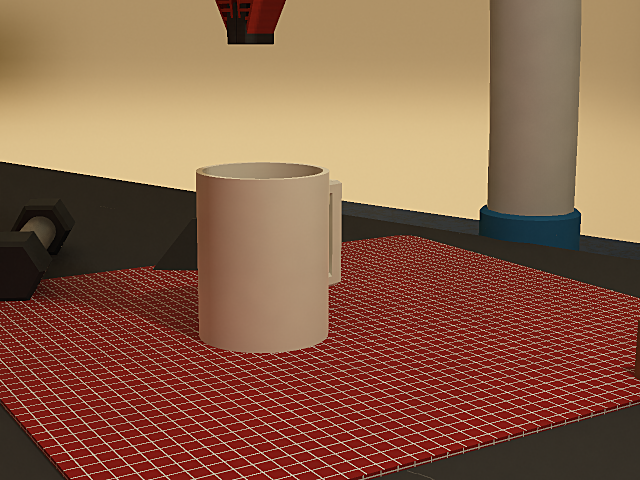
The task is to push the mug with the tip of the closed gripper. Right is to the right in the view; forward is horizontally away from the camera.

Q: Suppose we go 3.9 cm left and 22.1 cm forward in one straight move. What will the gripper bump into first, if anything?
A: Nothing
